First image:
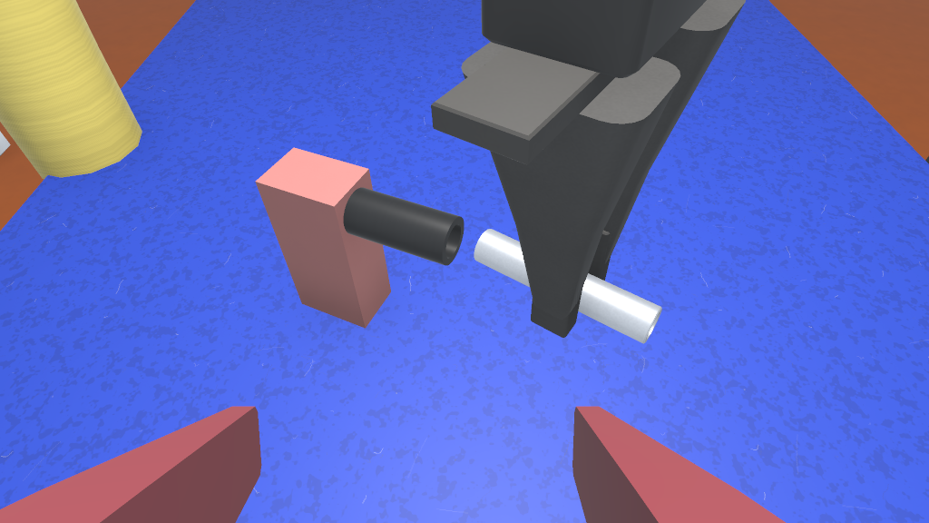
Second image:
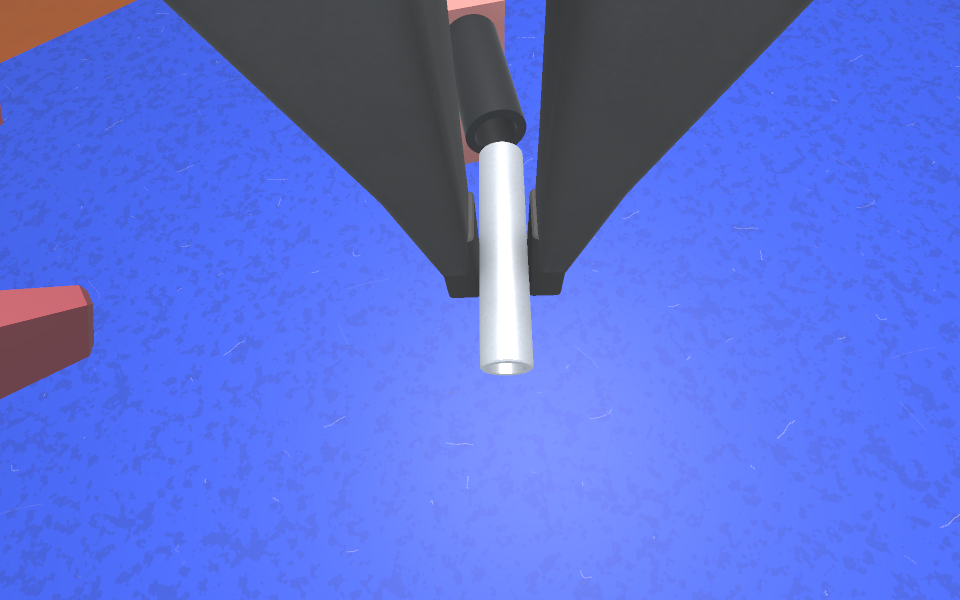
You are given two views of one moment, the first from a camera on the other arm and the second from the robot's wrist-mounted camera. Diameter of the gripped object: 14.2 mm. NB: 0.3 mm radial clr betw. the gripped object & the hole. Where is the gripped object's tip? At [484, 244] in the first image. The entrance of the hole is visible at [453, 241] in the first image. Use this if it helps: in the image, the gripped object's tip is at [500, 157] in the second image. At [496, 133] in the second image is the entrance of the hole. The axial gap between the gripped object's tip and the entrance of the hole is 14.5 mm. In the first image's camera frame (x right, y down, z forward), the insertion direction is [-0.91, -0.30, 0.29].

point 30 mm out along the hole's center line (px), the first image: [520, 262]
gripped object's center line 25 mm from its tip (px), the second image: [502, 221]
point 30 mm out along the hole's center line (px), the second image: [515, 204]
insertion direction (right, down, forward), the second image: [-0.19, -0.89, 0.40]
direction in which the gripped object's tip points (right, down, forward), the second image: [0.00, -0.91, 0.42]
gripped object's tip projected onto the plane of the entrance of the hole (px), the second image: [491, 123]
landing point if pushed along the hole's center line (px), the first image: [451, 234]
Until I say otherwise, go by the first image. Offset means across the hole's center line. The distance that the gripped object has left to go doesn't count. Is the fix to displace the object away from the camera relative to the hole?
Yes
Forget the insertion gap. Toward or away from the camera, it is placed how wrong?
Too much toward the camera
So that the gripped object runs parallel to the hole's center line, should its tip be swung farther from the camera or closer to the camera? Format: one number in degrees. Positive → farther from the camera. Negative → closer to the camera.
-8
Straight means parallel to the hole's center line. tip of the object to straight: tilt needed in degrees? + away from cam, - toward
-8°
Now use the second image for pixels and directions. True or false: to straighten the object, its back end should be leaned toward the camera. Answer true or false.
false
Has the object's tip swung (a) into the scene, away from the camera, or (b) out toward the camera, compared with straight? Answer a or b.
a
